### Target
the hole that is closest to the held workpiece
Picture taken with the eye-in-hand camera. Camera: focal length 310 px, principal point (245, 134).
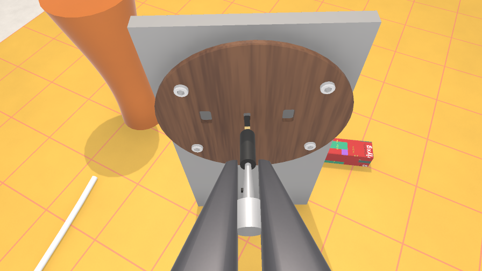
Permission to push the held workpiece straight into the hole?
Yes. It's lined up and straight, so push it straight in.

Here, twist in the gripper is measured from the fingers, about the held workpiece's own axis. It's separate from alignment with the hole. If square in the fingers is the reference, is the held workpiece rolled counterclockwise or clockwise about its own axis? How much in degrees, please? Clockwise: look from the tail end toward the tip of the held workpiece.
Can't tell exactly from this view: somewhere between 9° clockwise and 28° counterclockwise. A closer look or another angle would help.

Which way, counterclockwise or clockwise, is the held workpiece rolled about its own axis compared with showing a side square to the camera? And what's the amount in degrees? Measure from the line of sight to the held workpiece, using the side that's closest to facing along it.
Can't tell exactly from this view: somewhere between 14° clockwise and 24° counterclockwise. I'd look again from closer, or from another side.
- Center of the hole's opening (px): (247, 116)
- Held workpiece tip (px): (247, 118)
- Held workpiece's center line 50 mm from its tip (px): (249, 229)
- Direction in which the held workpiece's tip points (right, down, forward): [-0.01, -0.83, 0.55]
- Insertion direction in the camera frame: [-0.01, -0.83, 0.55]
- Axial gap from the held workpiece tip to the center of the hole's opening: 1.1 mm
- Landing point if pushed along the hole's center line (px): (247, 116)
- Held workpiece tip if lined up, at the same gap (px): (247, 118)
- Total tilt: 0°
